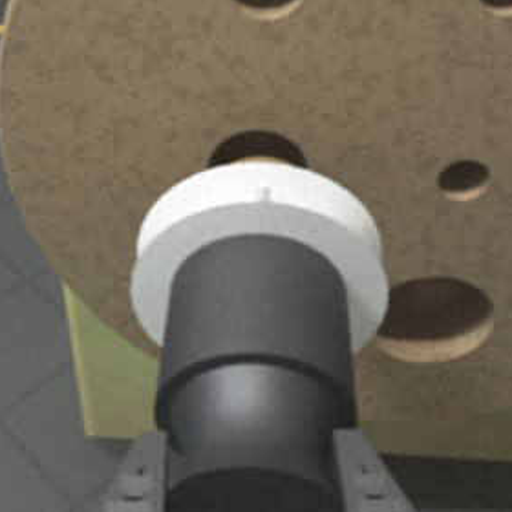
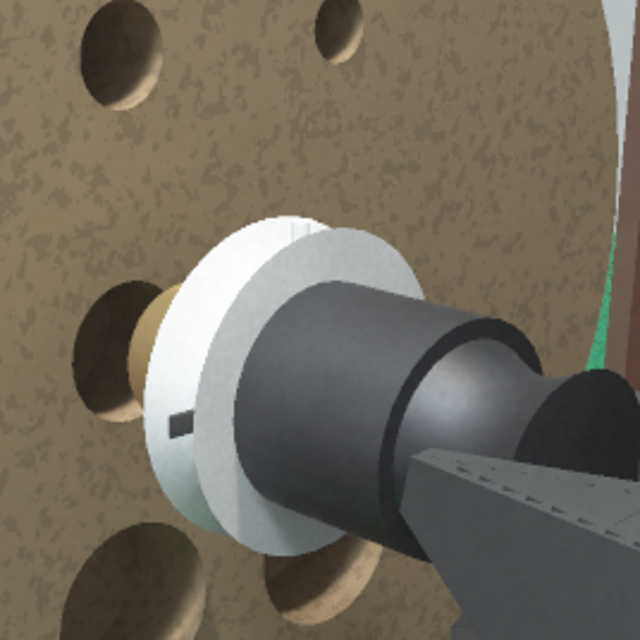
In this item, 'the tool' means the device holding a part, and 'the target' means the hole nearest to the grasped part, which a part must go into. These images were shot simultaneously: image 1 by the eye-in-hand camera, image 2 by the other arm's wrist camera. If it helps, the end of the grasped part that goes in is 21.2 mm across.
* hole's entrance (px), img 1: (257, 171)
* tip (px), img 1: (260, 197)
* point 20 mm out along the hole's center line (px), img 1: (255, 234)
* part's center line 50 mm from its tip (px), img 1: (255, 402)
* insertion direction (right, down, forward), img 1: [0.07, -0.63, 0.77]
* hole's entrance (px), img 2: (129, 351)
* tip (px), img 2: (181, 352)
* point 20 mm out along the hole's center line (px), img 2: (217, 381)
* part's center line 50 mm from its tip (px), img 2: (445, 436)
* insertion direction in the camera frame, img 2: [-0.62, -0.30, 0.73]
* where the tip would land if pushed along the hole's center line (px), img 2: (132, 336)
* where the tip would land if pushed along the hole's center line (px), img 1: (261, 163)

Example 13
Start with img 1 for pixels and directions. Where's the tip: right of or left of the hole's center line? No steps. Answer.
right

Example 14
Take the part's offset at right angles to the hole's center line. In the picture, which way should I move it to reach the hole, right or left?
left

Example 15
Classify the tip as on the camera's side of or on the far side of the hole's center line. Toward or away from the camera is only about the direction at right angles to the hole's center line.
camera's side

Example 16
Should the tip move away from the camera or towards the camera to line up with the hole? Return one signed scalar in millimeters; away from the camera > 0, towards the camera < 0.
2
